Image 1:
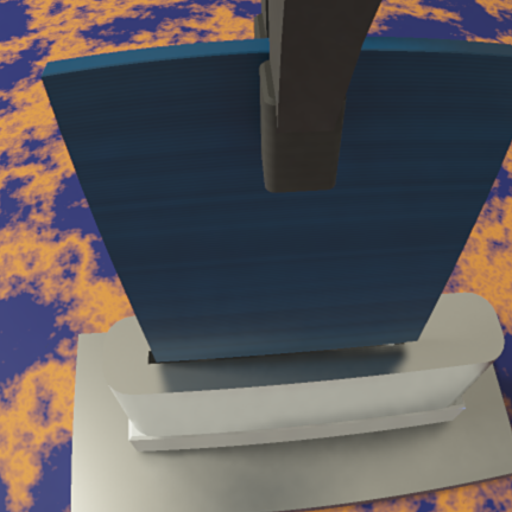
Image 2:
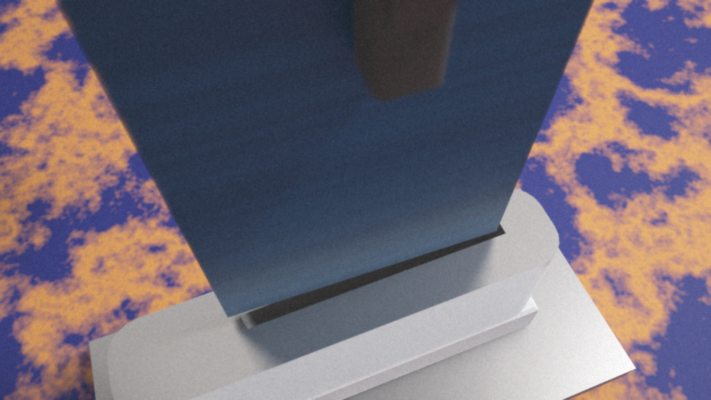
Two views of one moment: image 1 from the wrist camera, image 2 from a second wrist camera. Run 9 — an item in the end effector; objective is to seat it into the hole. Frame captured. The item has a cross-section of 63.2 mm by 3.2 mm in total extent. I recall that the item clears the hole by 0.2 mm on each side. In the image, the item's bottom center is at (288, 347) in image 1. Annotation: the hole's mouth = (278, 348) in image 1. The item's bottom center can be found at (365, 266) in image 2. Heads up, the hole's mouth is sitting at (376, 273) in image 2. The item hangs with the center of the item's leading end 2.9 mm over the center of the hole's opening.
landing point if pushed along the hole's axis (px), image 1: (287, 352)
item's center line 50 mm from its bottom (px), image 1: (296, 208)
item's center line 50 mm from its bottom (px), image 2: (369, 118)
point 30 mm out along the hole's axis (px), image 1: (287, 280)

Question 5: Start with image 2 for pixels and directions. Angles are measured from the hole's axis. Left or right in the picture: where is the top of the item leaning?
Right

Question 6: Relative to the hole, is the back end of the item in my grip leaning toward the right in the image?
Yes

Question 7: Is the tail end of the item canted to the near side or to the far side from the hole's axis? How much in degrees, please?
far side, 1°
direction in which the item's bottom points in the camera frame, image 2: [0.00, 0.54, 0.84]
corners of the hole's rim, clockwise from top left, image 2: (239, 315), (498, 220), (505, 233), (243, 330)

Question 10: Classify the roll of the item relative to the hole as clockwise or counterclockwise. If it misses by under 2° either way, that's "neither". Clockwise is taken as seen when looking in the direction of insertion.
neither

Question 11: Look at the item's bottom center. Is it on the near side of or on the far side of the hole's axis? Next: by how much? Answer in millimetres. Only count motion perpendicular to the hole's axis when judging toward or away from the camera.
far side, 0.5 mm

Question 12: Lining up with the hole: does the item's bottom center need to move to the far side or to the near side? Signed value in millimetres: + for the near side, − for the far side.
0.5
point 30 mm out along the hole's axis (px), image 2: (374, 205)
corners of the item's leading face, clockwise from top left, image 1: (156, 350), (414, 329), (417, 341), (156, 362)
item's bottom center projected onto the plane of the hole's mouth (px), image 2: (366, 271)
